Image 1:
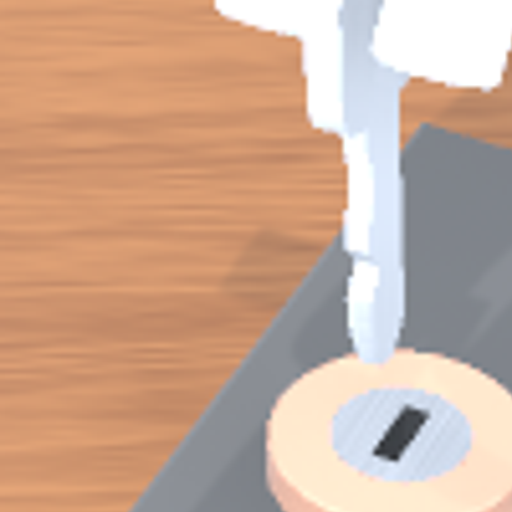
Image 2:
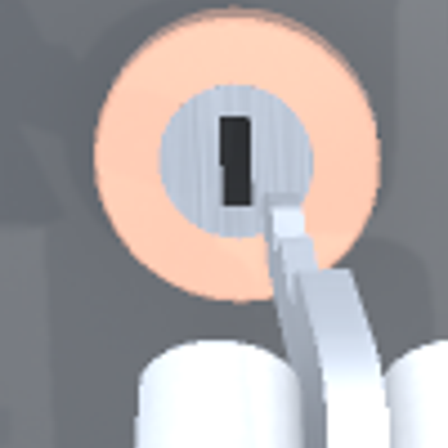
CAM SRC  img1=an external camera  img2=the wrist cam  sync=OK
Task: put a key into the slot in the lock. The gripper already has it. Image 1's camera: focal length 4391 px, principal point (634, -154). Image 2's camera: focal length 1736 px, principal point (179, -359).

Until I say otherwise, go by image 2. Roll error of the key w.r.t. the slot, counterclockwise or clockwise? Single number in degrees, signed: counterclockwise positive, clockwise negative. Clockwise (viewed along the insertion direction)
0
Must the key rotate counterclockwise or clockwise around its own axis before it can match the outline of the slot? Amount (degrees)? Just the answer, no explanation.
0°
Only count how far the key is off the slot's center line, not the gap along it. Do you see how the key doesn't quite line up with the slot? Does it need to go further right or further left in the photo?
It needs to go further left.
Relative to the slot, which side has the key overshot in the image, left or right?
Right
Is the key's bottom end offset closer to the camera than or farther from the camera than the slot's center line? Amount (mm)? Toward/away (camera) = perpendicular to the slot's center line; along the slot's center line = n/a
farther, 1.3 mm
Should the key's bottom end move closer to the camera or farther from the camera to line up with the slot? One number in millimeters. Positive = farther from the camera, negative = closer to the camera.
-1.3
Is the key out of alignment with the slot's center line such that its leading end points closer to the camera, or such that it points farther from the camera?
closer
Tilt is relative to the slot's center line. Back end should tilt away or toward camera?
toward
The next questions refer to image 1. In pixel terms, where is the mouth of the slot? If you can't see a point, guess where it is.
(401, 434)
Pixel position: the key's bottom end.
(376, 357)
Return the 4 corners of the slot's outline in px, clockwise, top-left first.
(405, 405), (431, 413), (396, 463), (370, 454)
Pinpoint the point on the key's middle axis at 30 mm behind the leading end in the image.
(368, 82)
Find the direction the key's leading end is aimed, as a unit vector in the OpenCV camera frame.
[0.00, 0.90, 0.44]
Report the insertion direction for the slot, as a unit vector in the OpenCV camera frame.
[-0.08, 0.83, 0.55]
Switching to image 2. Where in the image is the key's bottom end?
(277, 207)
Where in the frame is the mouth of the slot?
(235, 161)
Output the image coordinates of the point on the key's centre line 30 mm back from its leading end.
(324, 392)
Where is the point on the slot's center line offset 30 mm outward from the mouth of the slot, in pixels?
(217, 292)
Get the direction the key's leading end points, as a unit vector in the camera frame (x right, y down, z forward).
[-0.05, -0.09, 0.99]
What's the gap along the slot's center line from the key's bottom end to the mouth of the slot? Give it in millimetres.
6.7 mm
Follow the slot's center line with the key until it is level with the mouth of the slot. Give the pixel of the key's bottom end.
(278, 181)
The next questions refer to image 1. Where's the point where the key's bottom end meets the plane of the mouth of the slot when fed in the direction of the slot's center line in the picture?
(373, 411)
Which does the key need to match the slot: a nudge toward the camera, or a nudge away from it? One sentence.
It needs a nudge toward the camera.
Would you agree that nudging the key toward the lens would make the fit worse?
No
